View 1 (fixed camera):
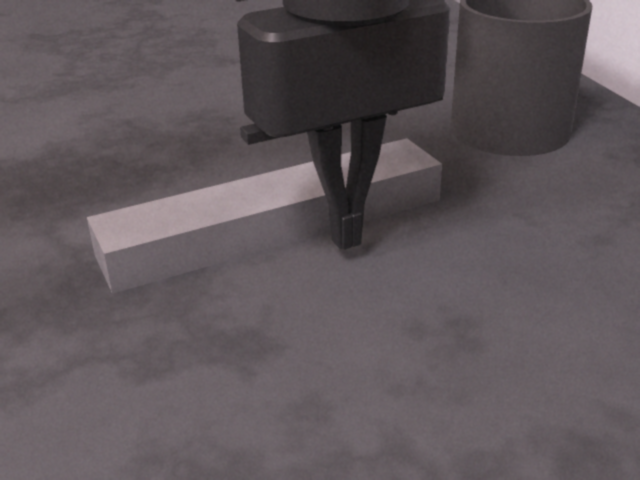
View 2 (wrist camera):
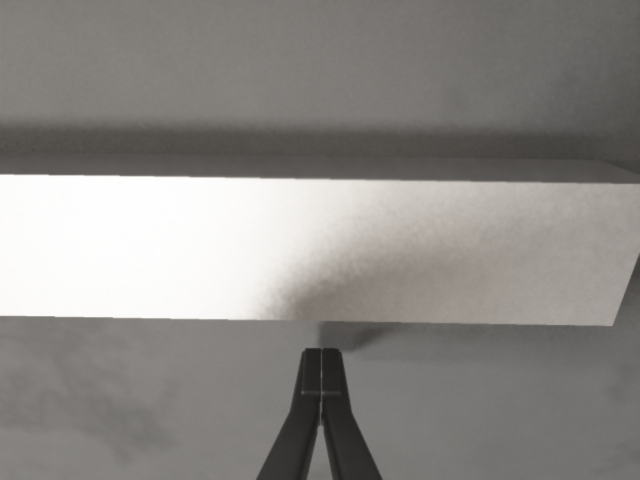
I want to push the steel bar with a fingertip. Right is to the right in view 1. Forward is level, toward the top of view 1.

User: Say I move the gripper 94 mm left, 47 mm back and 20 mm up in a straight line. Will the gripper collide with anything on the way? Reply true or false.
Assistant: false
